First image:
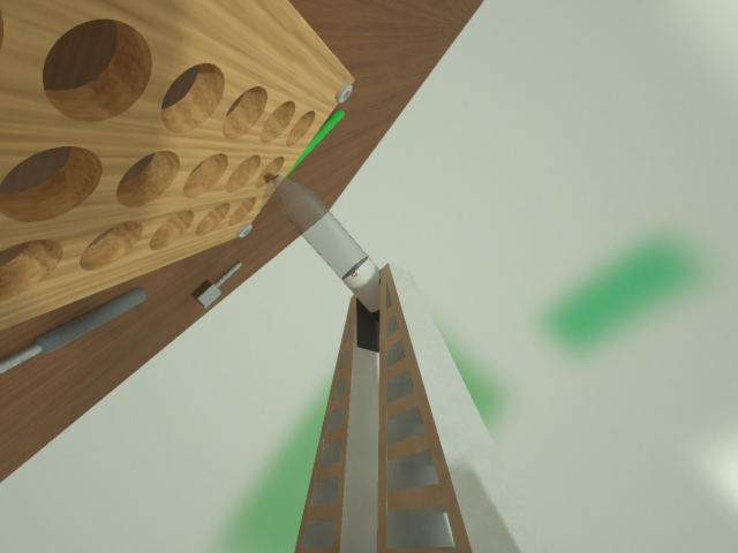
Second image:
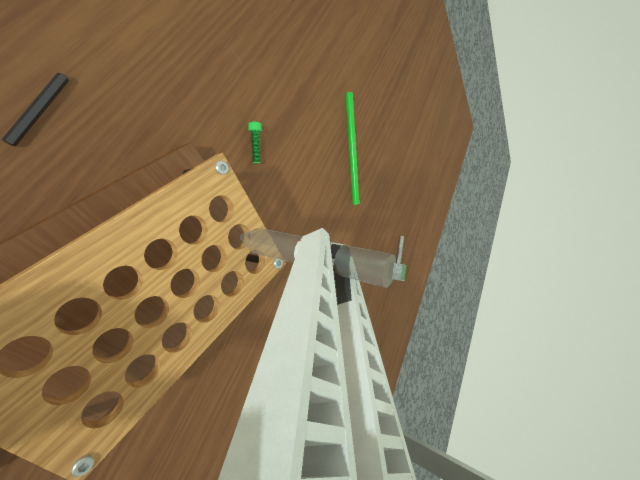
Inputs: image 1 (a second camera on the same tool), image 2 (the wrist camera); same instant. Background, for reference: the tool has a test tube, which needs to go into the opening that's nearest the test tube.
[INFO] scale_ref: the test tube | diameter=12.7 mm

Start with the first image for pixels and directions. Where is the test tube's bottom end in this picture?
(275, 177)
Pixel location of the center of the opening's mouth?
(270, 172)
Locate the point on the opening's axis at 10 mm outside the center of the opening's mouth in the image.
(293, 193)
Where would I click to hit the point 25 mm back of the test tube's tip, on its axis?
(325, 234)
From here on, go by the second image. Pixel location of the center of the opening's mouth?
(239, 236)
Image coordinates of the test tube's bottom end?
(242, 237)
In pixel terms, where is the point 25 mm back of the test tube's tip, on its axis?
(277, 245)
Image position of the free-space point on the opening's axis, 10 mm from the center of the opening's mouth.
(250, 238)
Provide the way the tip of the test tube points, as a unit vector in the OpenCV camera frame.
[-0.82, -0.16, 0.56]
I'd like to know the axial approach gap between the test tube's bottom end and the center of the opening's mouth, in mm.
2.3
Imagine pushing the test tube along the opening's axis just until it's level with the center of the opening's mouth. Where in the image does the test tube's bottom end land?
(239, 236)
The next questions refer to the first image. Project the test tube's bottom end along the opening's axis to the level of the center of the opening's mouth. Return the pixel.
(270, 172)
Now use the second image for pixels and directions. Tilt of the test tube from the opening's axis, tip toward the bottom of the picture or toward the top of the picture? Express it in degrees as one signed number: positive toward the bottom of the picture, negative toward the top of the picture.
-4.6
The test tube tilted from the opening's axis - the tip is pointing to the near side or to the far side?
near side
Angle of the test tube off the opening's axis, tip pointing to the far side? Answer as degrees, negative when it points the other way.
-7.6
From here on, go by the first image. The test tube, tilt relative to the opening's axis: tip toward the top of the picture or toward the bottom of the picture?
up
